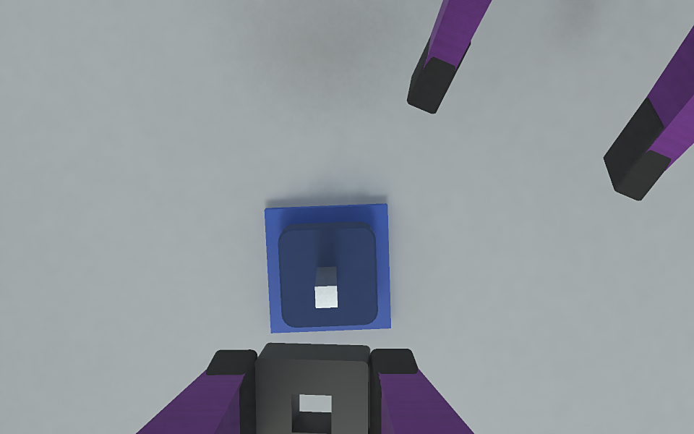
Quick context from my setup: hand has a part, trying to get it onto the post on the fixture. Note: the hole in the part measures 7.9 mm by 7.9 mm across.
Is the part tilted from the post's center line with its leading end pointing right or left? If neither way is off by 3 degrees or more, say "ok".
right
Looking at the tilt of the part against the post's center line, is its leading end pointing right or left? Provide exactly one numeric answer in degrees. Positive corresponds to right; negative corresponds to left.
6
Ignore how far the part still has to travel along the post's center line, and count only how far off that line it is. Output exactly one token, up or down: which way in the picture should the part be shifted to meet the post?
up
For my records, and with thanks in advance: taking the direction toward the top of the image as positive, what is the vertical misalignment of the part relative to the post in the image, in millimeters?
-1 mm
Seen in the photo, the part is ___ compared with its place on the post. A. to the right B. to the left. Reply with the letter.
B
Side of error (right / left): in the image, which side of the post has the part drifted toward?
Left
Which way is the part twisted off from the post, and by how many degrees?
Clockwise, 2°
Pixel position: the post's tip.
(326, 297)
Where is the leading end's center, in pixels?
(317, 394)
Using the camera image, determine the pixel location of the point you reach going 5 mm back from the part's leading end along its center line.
(314, 403)
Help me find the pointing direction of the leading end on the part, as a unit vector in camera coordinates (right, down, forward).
[0.09, -0.14, 0.99]
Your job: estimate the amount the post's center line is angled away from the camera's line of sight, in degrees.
14
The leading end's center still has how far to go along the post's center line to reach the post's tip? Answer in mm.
Can't tell exactly from nearly end-on: about 65 to 88 mm. A side view would help.
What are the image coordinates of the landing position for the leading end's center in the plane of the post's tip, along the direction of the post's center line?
(323, 299)
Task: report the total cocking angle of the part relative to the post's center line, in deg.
6
